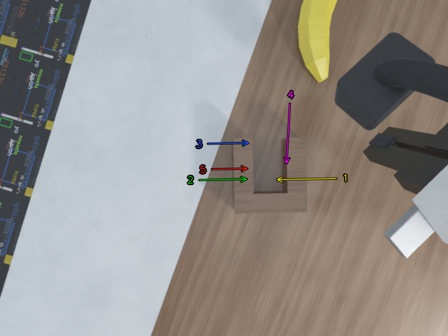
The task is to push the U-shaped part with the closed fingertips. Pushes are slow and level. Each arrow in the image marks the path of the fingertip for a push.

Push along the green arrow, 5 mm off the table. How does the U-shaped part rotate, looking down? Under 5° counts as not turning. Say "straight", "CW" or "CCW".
straight
